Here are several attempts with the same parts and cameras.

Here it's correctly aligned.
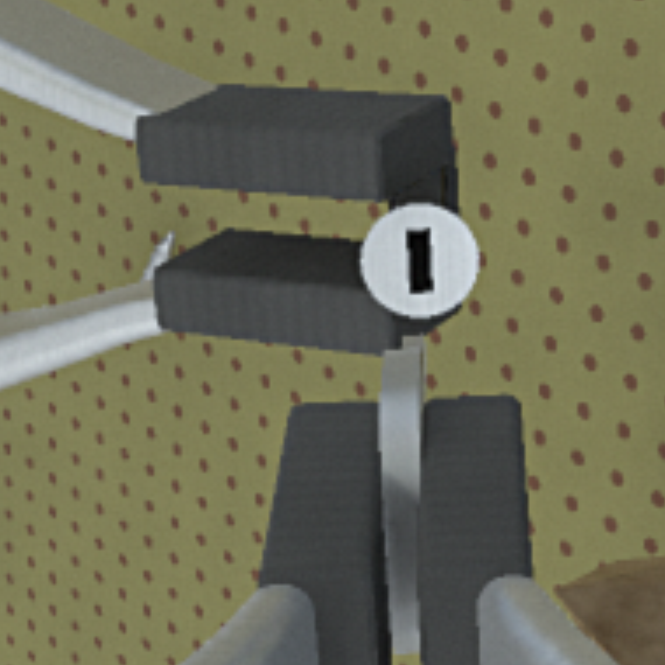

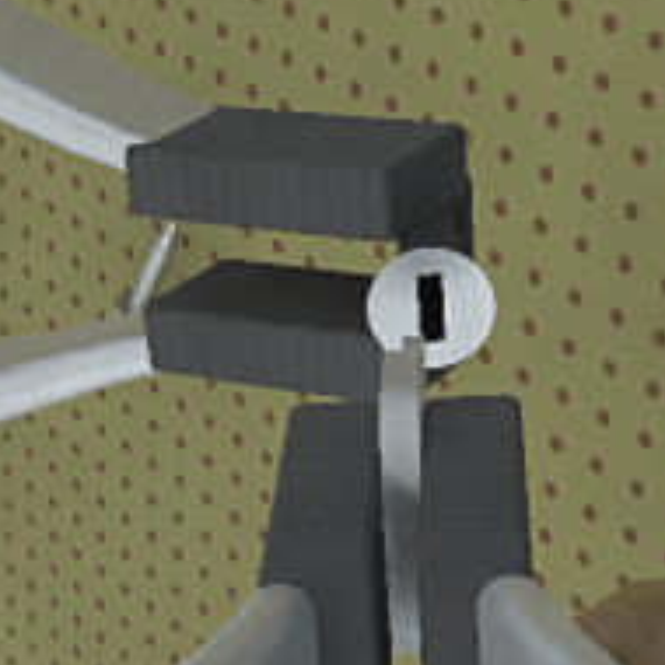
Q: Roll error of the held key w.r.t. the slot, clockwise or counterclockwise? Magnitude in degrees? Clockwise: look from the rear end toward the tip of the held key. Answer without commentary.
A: 0°

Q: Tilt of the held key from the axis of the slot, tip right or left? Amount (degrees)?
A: 0°

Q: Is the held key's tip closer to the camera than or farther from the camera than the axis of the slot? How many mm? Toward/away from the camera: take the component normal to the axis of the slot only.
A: 1.0 mm farther

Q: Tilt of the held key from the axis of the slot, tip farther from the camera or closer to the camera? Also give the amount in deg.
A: 2° farther

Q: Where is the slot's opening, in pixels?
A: (431, 308)

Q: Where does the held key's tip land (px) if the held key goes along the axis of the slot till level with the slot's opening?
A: (417, 317)

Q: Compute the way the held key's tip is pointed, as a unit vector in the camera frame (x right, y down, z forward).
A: [0.06, -0.42, 0.90]

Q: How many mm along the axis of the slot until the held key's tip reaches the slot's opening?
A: 10.4 mm

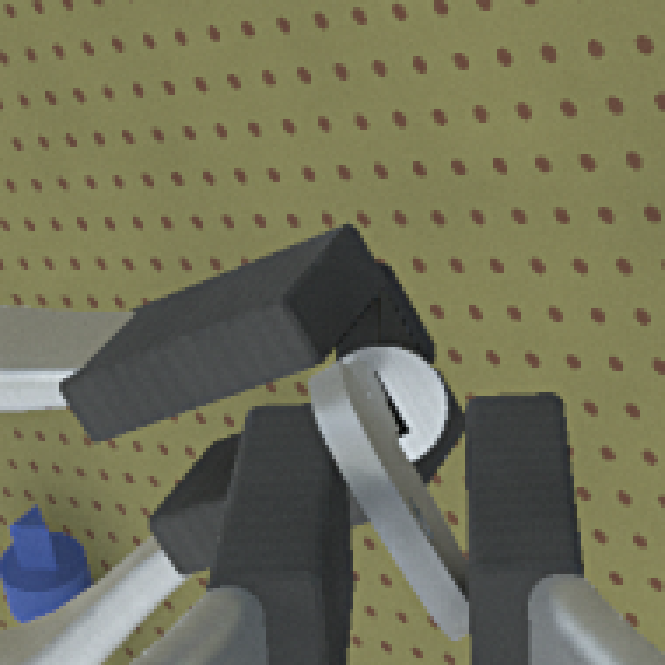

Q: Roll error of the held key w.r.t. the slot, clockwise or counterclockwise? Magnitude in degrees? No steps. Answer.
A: 2° counterclockwise

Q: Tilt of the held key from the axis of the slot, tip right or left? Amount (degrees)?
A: 4° left

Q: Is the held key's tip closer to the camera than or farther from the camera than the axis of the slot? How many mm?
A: 3.2 mm closer

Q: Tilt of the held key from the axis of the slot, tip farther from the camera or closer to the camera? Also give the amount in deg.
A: 3° farther

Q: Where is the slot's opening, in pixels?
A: (382, 407)

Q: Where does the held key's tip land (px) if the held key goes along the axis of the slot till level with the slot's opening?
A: (366, 375)

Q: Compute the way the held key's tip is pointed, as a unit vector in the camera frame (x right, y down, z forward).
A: [-0.05, -0.35, 0.93]

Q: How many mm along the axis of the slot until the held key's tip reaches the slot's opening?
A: 1.2 mm

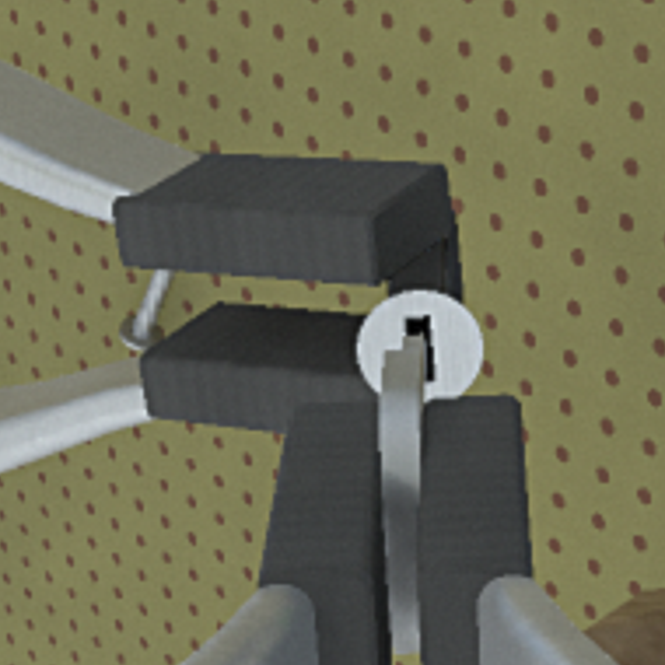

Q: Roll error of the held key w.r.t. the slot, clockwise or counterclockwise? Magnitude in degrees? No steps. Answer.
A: 2° clockwise

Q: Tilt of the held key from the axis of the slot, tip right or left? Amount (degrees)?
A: 0°

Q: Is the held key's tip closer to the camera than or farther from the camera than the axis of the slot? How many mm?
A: 3.5 mm closer

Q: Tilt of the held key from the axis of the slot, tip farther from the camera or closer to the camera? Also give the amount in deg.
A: 2° farther

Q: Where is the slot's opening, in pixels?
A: (420, 349)

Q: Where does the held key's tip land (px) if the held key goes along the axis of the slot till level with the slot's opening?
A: (416, 316)

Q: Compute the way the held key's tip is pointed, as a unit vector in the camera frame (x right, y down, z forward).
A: [0.06, -0.42, 0.90]

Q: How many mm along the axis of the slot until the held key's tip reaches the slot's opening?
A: 10.5 mm
